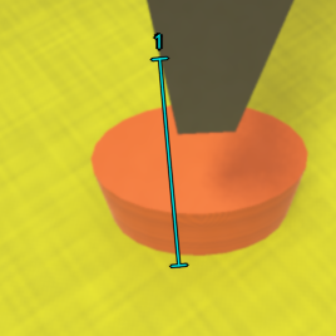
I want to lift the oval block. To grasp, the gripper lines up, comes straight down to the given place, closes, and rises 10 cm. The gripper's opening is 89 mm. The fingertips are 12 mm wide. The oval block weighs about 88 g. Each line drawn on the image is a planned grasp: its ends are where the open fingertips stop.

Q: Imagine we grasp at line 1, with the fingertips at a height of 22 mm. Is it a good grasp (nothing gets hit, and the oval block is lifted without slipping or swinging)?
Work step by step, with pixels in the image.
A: Open fingertips: (159, 58) and (178, 265)
Way in: clear.
The fingers overlap it by 19 mm from their tips.
Width at the pads: 41 mm
Once gripped, the pads press on it about 5° from head-on.
Weight: about 88 g
Center of mass: (200, 183), 11 mm horizontally from the middle of where it's gripped
The pads can hold that.
Answer: Yes
